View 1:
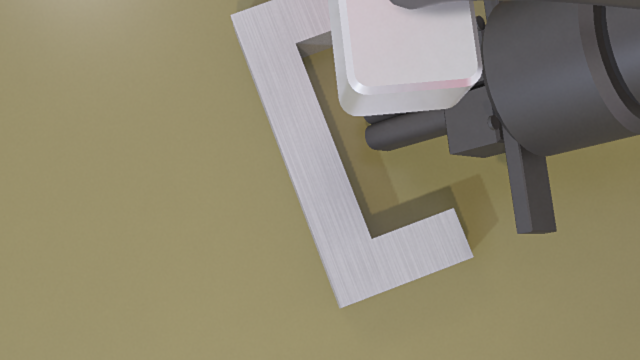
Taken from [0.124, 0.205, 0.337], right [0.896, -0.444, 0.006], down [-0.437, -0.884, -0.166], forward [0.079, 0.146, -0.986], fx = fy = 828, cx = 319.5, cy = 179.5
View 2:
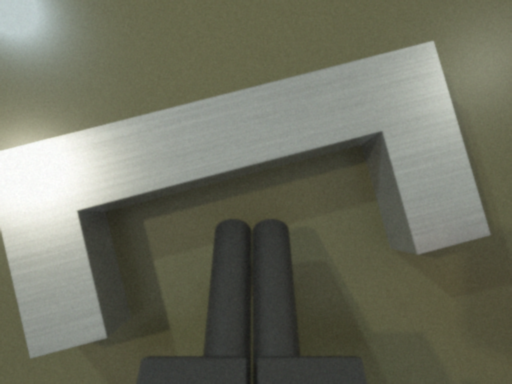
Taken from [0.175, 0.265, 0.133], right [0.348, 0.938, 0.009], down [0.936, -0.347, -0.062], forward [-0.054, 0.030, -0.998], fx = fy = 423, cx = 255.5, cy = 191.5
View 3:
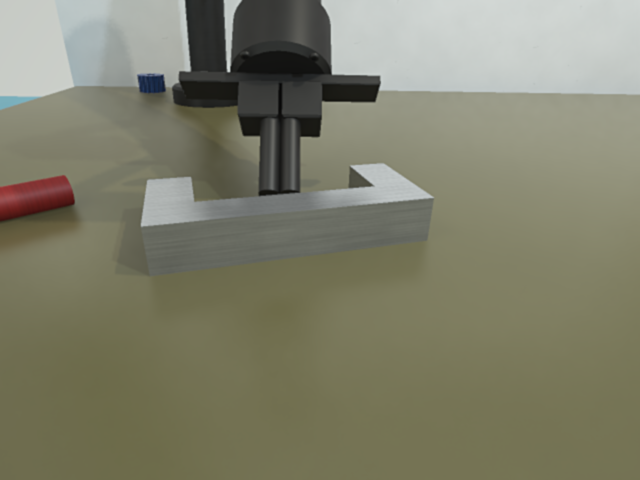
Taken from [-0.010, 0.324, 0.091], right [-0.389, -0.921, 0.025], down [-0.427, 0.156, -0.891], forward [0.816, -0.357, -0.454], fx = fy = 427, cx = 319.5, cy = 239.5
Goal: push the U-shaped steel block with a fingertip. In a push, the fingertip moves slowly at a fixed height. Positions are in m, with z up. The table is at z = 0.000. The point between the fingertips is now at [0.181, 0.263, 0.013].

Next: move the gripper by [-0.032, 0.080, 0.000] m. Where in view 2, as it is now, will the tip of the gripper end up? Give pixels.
[471, 43]

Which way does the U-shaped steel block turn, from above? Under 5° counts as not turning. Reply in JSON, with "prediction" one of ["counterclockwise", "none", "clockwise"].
{"prediction": "counterclockwise"}

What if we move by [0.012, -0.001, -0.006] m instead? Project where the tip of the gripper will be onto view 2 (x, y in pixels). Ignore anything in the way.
[263, 280]
